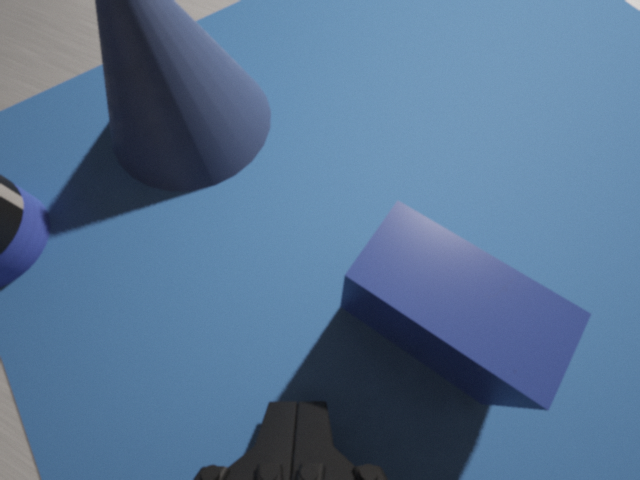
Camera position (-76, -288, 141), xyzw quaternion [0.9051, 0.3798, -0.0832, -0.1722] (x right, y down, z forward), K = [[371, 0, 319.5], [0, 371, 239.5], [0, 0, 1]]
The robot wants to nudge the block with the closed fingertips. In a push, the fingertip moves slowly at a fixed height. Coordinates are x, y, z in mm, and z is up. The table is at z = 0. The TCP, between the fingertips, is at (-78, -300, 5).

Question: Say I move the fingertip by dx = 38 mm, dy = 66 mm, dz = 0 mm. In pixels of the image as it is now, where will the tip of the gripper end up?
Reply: (511, 354)

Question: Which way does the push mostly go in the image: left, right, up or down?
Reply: right

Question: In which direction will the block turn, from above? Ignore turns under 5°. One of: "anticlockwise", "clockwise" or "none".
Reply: anticlockwise

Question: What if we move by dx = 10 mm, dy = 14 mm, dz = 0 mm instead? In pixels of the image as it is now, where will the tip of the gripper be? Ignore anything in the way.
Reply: (349, 403)
